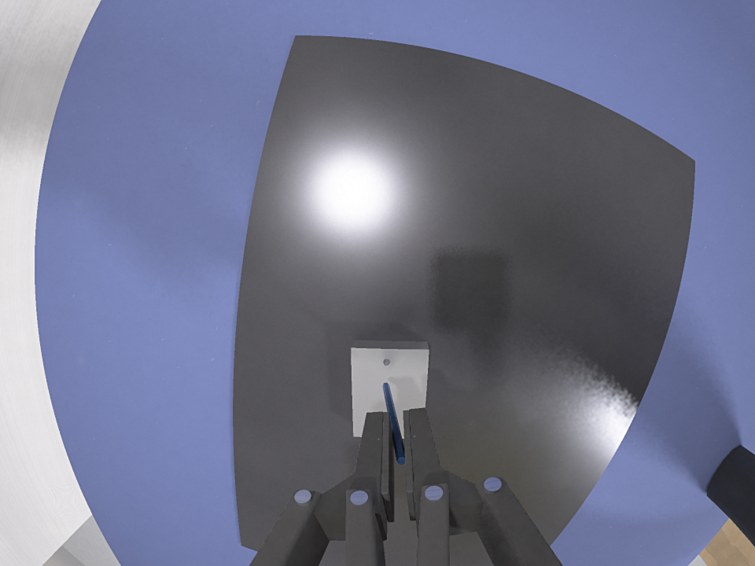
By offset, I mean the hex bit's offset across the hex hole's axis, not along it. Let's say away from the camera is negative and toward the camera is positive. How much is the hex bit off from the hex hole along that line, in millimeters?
-6.7 mm
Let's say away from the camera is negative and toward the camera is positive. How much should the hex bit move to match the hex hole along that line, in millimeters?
+6.7 mm
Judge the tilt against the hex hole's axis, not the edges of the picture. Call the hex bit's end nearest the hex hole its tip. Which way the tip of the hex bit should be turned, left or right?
It should be turned to the right.
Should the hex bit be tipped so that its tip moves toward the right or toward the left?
Its tip should move toward the right.
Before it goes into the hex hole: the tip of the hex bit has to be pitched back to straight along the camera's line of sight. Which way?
Toward the lens
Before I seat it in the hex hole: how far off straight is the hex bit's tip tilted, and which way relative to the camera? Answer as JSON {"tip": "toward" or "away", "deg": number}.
{"tip": "away", "deg": 4.4}
